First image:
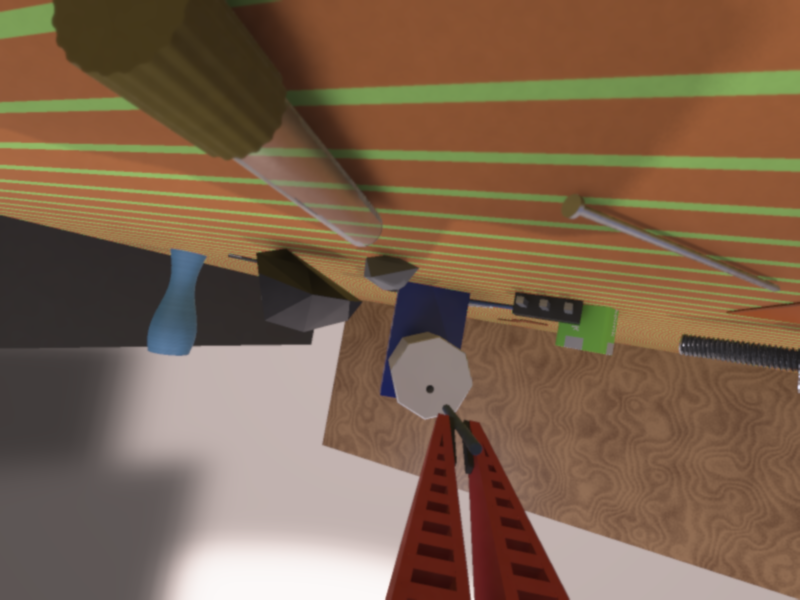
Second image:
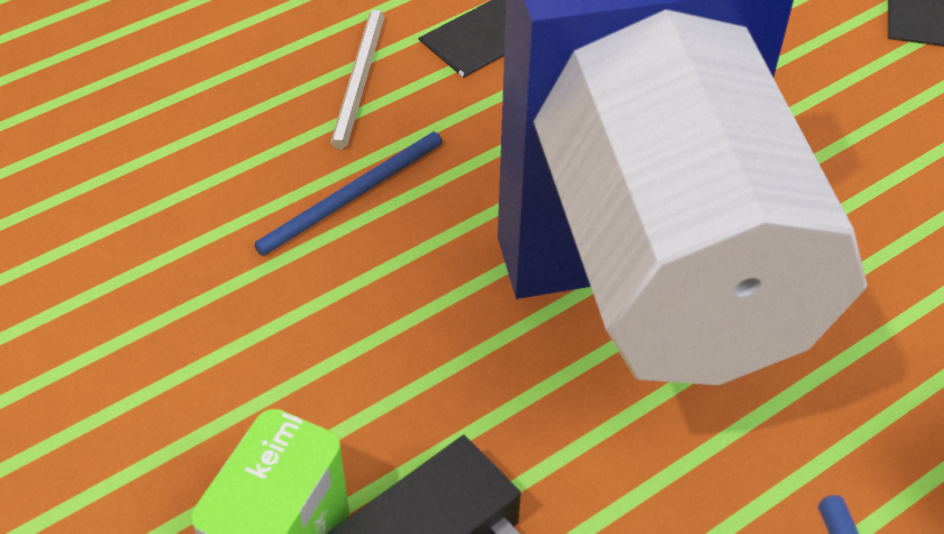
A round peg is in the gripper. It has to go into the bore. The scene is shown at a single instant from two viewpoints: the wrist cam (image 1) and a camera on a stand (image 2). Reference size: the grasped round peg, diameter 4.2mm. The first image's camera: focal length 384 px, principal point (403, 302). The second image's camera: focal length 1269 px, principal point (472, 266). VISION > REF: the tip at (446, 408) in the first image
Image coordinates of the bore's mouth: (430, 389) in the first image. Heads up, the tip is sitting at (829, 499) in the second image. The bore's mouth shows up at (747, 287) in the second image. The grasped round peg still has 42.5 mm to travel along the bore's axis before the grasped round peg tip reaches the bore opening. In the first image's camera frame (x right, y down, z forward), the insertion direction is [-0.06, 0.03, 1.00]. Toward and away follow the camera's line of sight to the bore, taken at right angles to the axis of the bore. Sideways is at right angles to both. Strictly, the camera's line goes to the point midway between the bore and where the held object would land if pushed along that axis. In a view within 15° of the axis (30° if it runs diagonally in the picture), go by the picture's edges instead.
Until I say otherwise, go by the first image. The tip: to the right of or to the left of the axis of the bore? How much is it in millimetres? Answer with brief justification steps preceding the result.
Tip at (446, 408), bore at (430, 389)
Gap along the axis ≈ 42.5 mm
Pushed straight in, it lands at (433, 390)
Its miss has a component of 3.5 px to the right
Scale that way ≈ 1.69 px/mm
Offset = 3.5 / 1.69 = 2.1 mm
So: right, 2.1 mm
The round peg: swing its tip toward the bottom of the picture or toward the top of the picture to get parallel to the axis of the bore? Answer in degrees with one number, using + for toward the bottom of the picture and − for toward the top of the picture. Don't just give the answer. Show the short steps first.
Tip at (446, 408)
50 mm back along its center line: (470, 441)
If it were straight, that would be at (471, 443)
The difference has a component of 2.3 px toward the top of the picture
At about 2.91 px/mm, that's 2.3 / 2.91 = 0.8 mm
Its tail end leans asin(0.8 / 50) = 1° that way, so its tip points toward the bottom of the picture
So: -1
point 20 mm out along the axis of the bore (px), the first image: (435, 396)
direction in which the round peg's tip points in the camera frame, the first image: [-0.06, 0.04, 1.00]
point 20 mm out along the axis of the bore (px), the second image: (788, 380)
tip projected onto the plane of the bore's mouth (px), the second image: (736, 287)
